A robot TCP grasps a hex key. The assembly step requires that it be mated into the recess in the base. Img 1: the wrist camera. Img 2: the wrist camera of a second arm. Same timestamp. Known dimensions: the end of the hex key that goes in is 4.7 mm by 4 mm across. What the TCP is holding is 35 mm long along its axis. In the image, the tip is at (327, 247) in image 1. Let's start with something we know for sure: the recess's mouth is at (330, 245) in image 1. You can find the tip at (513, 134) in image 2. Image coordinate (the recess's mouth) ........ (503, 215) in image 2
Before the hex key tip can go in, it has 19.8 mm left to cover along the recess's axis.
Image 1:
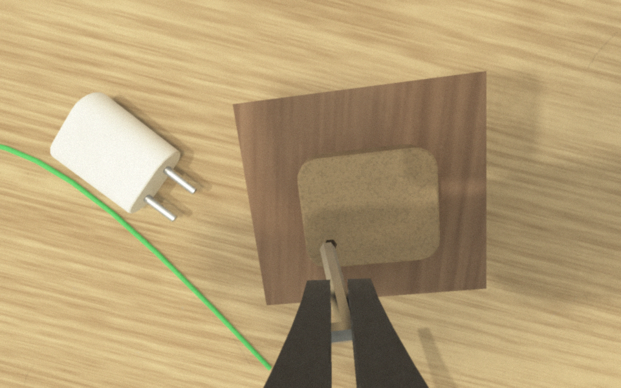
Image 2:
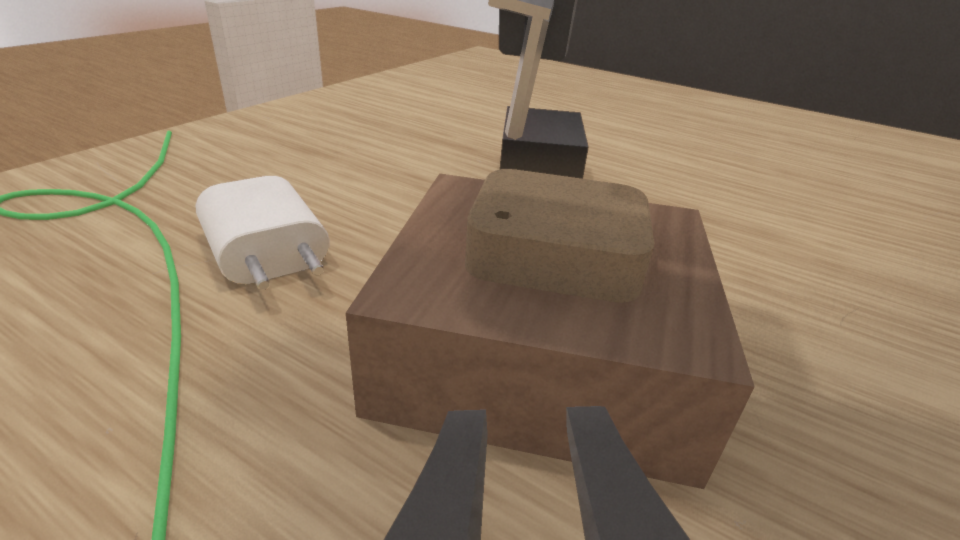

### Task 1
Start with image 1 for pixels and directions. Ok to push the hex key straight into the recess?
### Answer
Not yet. Swing the hex key's back end 8.9° left and 12.3° closer to the camera, pivoting on its tip. Twist it 3.1° counterclockwise, as seen from its back end. Shift the hex key 1.1 mm right and 7.3 mm farther from the camera. Then guide it straight in.
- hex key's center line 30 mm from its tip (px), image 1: (346, 323)
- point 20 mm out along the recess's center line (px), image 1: (330, 269)
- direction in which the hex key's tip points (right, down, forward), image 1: [-0.10, -0.43, 0.90]
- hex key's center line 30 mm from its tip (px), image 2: (538, 19)
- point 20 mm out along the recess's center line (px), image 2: (510, 144)
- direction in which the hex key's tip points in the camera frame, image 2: [-0.14, 0.66, 0.74]
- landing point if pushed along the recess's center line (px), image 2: (506, 203)
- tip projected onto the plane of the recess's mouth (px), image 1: (327, 226)

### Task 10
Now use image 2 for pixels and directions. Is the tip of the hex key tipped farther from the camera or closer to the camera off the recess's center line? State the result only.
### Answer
farther

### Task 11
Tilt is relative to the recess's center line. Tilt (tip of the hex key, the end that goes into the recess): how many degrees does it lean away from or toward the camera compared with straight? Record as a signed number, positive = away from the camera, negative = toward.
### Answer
14.0°
